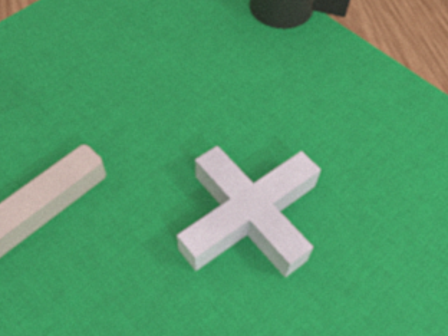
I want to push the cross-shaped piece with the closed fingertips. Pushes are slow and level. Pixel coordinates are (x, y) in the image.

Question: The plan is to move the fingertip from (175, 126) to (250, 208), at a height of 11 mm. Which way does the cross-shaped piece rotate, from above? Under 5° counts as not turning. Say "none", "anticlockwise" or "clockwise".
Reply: none
